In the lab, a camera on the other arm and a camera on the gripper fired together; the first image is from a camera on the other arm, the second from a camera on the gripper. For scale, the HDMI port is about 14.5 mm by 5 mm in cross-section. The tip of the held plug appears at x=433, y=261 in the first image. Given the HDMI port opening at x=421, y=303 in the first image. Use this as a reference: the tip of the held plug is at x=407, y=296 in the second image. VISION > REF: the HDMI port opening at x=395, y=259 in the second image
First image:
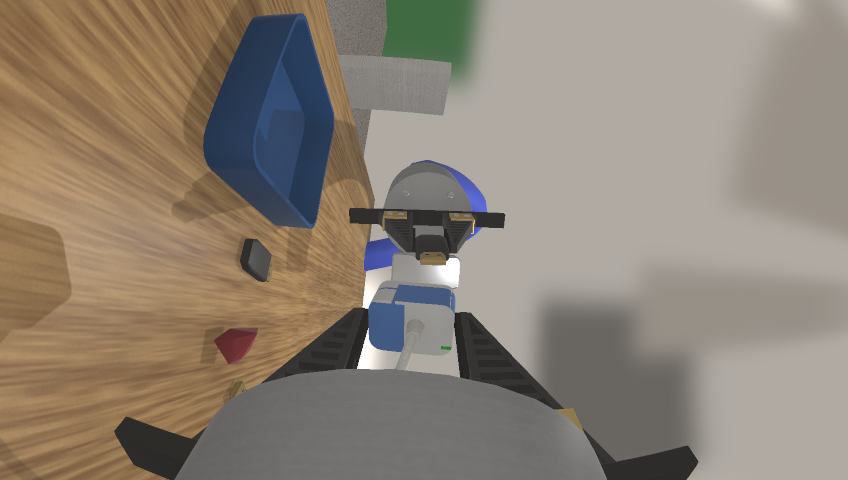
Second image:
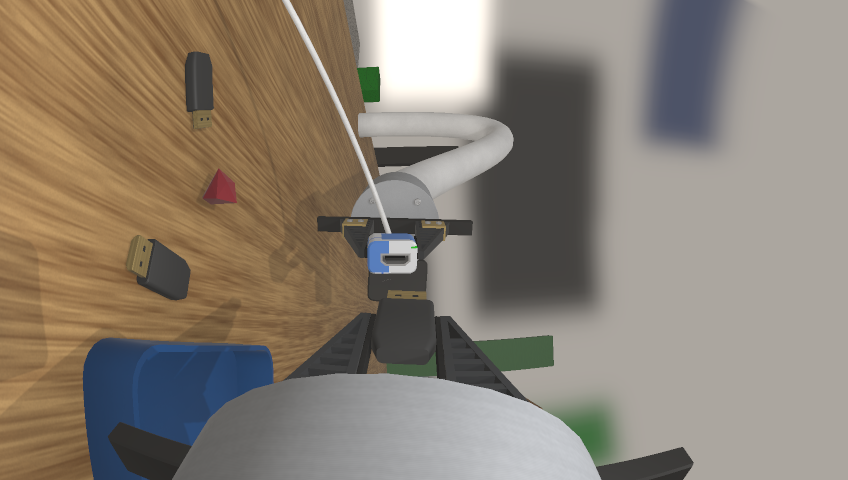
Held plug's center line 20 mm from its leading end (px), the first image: x=431, y=248
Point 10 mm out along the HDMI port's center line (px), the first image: x=424, y=291
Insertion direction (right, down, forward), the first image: [-0.10, 0.30, -0.95]
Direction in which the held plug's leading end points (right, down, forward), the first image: [0.03, 0.32, -0.95]
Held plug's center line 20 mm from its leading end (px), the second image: x=405, y=323
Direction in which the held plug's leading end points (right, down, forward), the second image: [-0.01, -0.30, 0.96]
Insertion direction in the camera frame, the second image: [-0.14, -0.28, 0.95]
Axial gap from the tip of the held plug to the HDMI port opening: 67.9 mm
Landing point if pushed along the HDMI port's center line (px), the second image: x=394, y=242
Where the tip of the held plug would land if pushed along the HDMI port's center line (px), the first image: x=418, y=326
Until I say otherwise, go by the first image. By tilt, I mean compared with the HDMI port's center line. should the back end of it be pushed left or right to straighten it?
right
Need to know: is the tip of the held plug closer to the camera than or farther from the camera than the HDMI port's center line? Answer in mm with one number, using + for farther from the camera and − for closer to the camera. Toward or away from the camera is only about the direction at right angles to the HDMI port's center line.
9.8
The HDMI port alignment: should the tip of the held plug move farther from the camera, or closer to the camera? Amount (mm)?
9.8 mm closer
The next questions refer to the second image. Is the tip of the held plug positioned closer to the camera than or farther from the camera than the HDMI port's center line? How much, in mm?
9.7 mm closer
